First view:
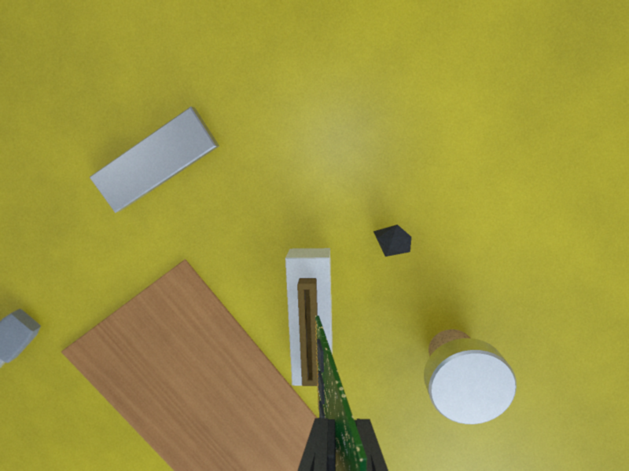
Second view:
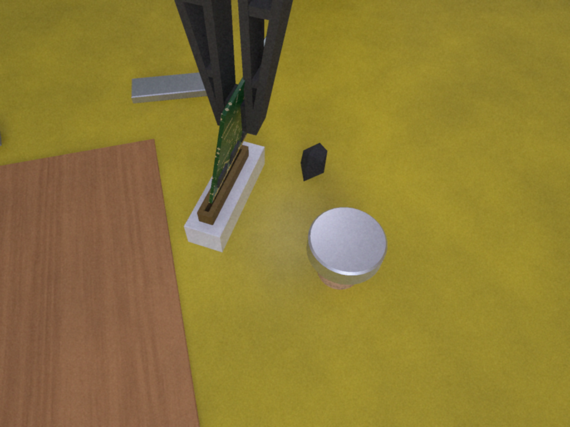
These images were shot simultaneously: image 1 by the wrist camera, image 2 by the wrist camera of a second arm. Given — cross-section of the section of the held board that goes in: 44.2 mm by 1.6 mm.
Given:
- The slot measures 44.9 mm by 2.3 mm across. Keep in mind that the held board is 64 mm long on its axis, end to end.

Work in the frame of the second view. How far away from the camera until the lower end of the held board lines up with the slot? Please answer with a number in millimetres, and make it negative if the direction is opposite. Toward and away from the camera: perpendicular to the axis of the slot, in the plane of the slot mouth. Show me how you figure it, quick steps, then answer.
The second view: leading end at x=228, y=167, slot at x=224, y=177
The first view: leading end at x=318, y=363, slot at x=308, y=336
Let g be the gap along the axis, d the offset away from the second view's camera, and s the offset to the right in the second view
s ≈ 2.8 mm
In the second view it looks 4.9 mm out along the axis: 0.64 g + 0.77 d - 0.01 s = 4.9
In the first view it looks 9.6 mm out along the axis: 0.5 g - 0.68 d - 0.53 s = 9.6
Solving: g = 14.5 mm, d = -5.6 mm
Answer: +5.6
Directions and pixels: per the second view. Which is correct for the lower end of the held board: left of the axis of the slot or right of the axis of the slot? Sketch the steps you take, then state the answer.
Leading end at x=228, y=167, slot at x=224, y=177
Gap along the axis ≈ 14.5 mm
Pushed straight in, it lands at x=230, y=185
Its miss has a component of 5.5 px right
Scale that way ≈ 1.93 px/mm
Offset = 5.5 / 1.93 = 2.8 mm
Answer: right
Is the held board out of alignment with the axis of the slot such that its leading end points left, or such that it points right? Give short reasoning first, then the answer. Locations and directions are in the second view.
Leading end at x=228, y=167
50 mm back along its center line: x=242, y=98
If it were straight, that would be at x=219, y=84
The difference has a component of 20.8 px right
At about 2.57 px/mm, that's 20.8 / 2.57 = 8.1 mm
Its back end leans asin(8.1 / 50) = 9° that way, so its leading end points left
Answer: left
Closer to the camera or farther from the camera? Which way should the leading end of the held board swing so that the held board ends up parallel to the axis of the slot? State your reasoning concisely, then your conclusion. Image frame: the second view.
Leading end at x=228, y=167
50 mm back along its center line: x=242, y=98
If it were straight, that would be at x=219, y=84
The difference has a component of 13.4 px closer to the camera
At about 1.69 px/mm, that's 13.4 / 1.69 = 7.9 mm
Its back end leans asin(7.9 / 50) = 9° that way, so its leading end points farther from the camera
Answer: closer
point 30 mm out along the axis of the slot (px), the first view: x=301, y=378
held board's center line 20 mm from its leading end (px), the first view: x=327, y=398
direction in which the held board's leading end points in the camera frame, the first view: [-0.16, -0.30, 0.94]
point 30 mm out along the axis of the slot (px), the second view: x=219, y=137
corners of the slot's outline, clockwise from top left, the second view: x=238, y=147, x=242, y=148, x=208, y=211, x=204, y=210
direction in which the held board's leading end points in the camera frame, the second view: [-0.21, 0.45, 0.86]
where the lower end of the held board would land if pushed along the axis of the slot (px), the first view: x=320, y=344
